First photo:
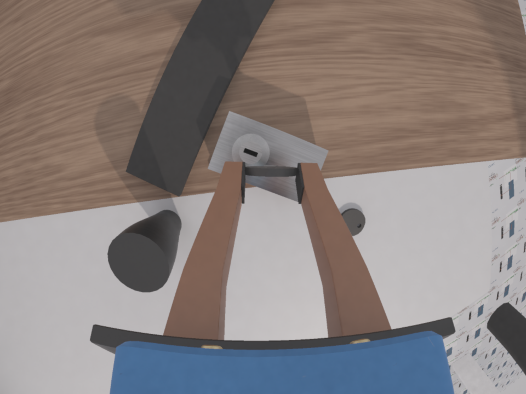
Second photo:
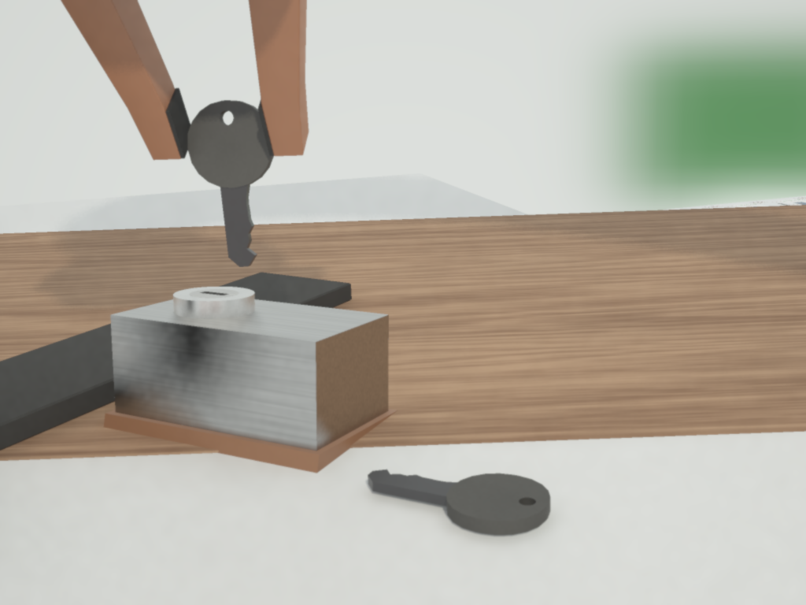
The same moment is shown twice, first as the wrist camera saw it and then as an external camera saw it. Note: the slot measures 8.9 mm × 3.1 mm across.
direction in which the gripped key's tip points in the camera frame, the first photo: [0.02, -0.15, 0.99]

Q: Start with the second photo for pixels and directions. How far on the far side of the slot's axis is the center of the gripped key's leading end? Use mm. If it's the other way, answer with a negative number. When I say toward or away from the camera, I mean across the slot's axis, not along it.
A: -12

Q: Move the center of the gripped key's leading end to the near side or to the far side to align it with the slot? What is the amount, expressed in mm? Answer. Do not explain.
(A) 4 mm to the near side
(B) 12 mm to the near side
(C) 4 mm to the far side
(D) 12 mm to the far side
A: D
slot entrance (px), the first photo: (250, 152)

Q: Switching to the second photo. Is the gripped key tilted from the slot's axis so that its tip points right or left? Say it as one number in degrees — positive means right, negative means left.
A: 5

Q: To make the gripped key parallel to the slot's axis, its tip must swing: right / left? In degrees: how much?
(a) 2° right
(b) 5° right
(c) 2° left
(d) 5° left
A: d
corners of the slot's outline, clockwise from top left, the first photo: (244, 147), (258, 152), (256, 157), (243, 152)

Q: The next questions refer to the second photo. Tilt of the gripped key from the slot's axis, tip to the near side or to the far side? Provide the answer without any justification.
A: near side

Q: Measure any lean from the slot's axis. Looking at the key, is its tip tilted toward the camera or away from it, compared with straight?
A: toward
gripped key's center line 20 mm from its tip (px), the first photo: (271, 169)
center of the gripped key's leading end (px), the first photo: (271, 167)
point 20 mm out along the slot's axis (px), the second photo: (212, 226)

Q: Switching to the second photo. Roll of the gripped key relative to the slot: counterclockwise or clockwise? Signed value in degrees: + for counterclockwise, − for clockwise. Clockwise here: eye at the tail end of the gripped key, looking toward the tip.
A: 20
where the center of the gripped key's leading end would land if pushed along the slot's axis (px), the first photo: (269, 166)
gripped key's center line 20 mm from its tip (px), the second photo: (237, 195)
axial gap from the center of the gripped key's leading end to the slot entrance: 10 mm
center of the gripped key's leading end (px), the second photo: (245, 266)
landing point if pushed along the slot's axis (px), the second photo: (246, 300)
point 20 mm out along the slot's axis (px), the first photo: (251, 153)
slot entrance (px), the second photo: (214, 293)

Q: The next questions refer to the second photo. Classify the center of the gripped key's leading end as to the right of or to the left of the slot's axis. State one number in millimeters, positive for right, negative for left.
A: 9

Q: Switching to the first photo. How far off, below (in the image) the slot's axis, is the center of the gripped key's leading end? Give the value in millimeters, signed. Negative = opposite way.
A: 9

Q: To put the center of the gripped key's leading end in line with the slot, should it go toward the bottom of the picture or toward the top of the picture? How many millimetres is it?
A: 9 mm up
